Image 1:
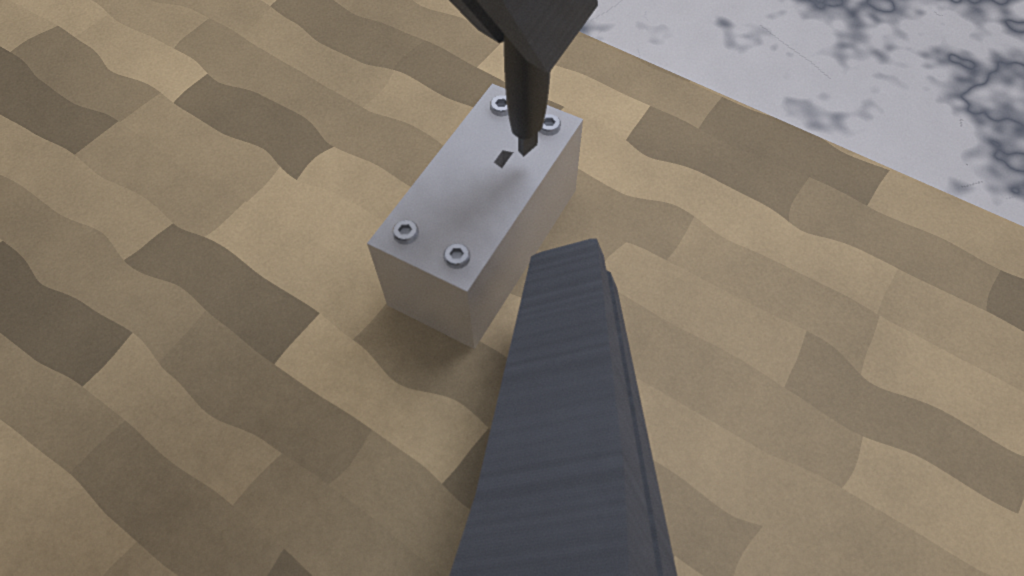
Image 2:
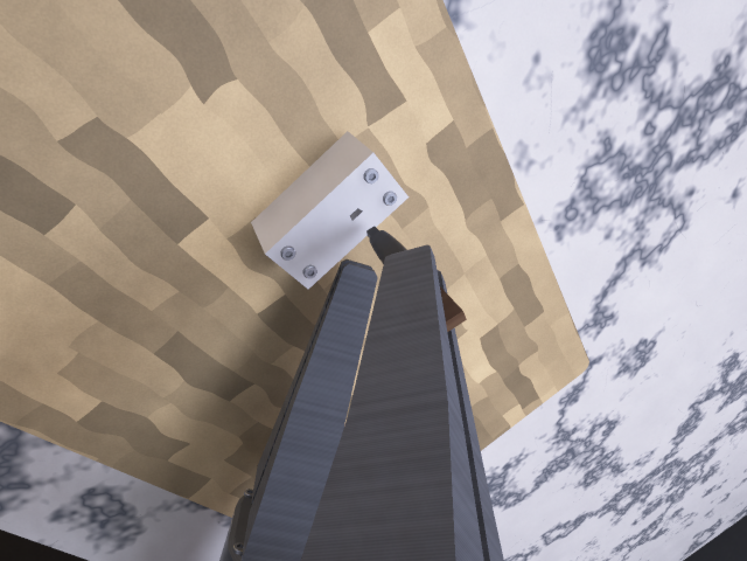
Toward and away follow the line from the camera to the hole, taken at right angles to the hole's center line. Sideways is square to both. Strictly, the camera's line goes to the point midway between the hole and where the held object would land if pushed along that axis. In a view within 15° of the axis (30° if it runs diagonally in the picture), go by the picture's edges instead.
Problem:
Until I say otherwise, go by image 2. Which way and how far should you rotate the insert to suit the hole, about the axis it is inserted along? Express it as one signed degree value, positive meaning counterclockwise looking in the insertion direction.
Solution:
+13°
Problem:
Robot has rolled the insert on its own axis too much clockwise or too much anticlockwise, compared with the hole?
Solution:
clockwise
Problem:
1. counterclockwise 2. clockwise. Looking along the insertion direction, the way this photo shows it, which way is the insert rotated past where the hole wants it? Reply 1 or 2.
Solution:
2
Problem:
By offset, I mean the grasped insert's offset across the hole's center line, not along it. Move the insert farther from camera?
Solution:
No
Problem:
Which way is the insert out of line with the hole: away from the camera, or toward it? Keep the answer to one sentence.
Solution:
It is out of line away from the camera.
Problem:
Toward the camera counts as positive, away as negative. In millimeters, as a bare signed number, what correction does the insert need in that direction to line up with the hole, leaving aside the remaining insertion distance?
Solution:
5.5
